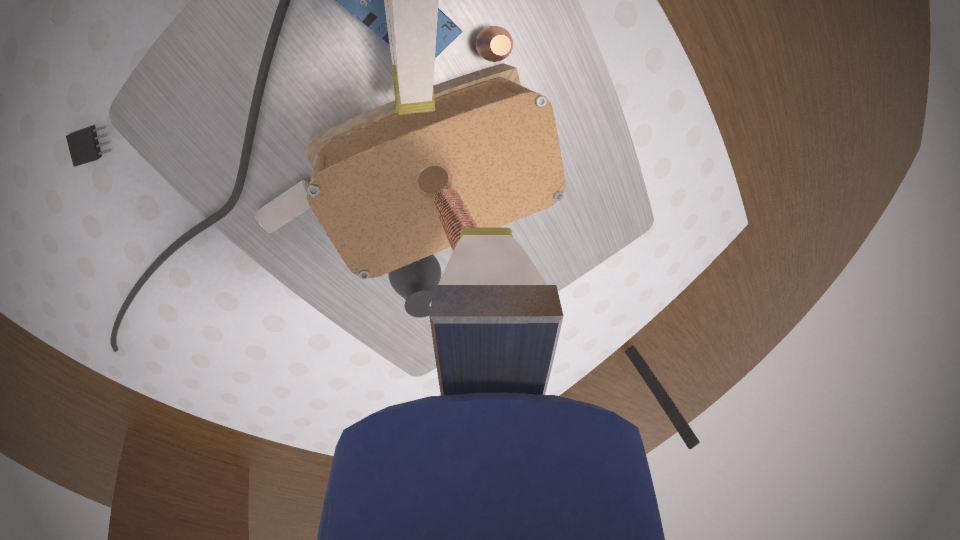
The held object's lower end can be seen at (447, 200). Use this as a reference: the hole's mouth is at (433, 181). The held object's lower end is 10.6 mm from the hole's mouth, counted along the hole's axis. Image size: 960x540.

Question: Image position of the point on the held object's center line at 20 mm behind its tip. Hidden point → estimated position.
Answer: (458, 224)
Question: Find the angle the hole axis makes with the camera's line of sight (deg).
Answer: 25.9 degrees
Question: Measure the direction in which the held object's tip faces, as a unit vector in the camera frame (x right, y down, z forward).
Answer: [-0.28, -0.60, 0.75]
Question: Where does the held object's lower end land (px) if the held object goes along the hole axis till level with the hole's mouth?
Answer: (442, 189)
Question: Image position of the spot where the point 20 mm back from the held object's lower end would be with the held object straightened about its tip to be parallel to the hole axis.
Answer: (458, 224)
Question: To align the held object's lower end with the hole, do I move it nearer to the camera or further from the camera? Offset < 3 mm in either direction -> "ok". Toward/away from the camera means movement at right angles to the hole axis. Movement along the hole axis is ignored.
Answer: Nearer
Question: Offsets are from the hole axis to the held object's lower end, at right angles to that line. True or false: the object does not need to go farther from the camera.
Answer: True
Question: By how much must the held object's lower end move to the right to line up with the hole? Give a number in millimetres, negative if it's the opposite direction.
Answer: -1.8
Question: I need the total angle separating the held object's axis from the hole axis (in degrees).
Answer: 0.1 degrees
